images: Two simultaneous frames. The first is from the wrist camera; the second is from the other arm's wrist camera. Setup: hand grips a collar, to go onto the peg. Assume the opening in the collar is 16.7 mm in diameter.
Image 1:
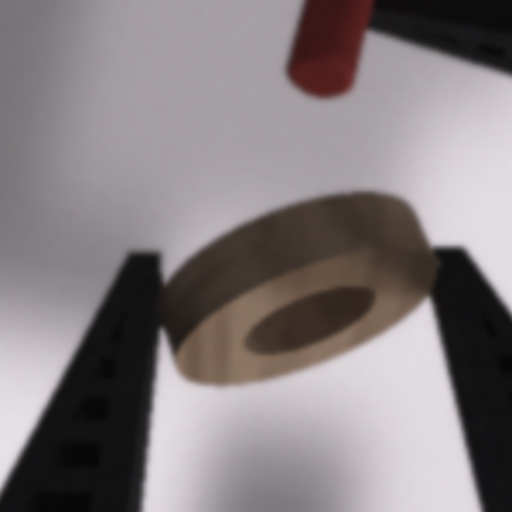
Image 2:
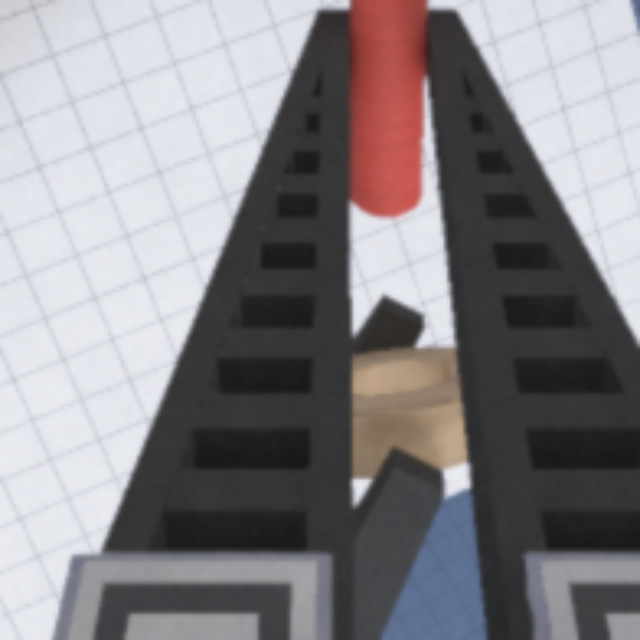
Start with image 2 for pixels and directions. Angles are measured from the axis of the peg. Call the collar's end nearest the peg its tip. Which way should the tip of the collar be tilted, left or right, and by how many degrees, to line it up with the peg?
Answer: Right, 9 degrees
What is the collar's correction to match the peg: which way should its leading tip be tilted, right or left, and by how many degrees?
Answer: Right, 9 degrees
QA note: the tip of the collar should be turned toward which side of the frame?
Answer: Right
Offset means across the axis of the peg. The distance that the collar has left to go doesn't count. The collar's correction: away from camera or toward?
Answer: Away from the camera.
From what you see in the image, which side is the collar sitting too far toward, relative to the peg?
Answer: The right
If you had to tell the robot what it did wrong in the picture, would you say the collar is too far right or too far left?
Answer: I'd say it's too far right.
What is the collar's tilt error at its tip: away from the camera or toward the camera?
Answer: The tip is off by 31° away from the camera.
